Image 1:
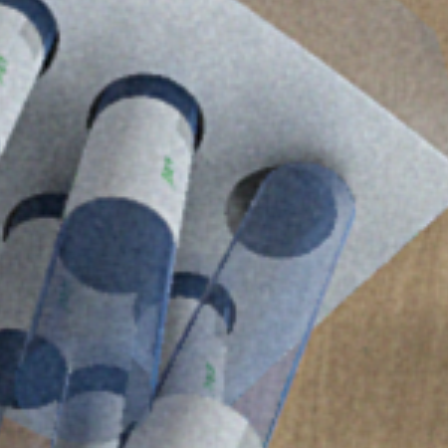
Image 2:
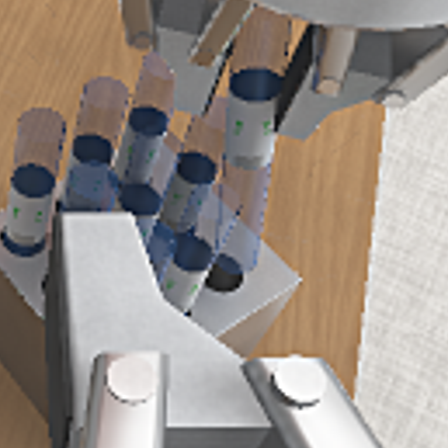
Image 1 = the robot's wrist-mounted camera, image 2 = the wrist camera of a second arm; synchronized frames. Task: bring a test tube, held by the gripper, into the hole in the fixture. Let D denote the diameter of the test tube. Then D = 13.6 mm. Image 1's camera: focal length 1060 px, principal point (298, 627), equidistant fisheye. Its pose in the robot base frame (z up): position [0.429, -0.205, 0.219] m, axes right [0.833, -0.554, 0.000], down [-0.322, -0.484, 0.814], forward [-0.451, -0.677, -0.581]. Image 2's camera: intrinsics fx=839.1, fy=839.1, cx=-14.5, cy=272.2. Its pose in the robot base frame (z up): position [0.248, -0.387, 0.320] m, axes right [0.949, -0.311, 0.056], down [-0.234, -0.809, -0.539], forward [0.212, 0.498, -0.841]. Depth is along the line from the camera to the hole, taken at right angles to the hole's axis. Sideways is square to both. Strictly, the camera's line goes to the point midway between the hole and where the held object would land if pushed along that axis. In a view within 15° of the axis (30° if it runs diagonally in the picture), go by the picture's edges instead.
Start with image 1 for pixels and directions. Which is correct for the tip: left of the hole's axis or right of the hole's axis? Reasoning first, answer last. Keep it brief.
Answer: Tip at (308, 201), hole at (280, 213)
Gap along the axis ≈ 3.5 mm
Pushed straight in, it lands at (308, 188)
Its miss has a component of 27.6 px right
Scale that way ≈ 7.11 px/mm
Offset = 27.6 / 7.11 = 3.9 mm
Answer: right
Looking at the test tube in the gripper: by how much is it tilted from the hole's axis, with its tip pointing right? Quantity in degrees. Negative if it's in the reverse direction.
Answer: 13
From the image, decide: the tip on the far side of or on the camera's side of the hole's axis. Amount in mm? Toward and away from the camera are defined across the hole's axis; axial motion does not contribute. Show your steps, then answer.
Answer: Image 1: tip at (308, 201), hole at (280, 213)
Image 2: tip at (235, 259), hole at (219, 272)
Let g be the gap along the axis, d the offset away from image 1's camera, and s the offset to the right in image 1
s ≈ 3.9 mm
In image 1 it looks -1.8 mm out along the axis: 0.53 g + 0.85 d - 0.02 s = -1.8
In image 2 it looks 6.2 mm out along the axis: 0.61 g - 0.77 d + 0.21 s = 6.2
Solving: g = 3.5 mm, d = -4.2 mm
Answer: camera's side, 4.2 mm
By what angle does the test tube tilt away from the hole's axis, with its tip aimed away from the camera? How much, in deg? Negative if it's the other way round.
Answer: 1
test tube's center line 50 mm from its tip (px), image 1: (199, 442)
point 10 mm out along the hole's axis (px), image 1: (279, 252)
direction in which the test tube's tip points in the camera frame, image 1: [0.23, -0.78, 0.58]
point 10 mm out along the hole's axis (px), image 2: (228, 255)
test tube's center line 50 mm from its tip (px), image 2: (247, 153)
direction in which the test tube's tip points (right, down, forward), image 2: [0.17, 0.59, 0.79]
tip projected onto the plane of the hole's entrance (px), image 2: (232, 265)
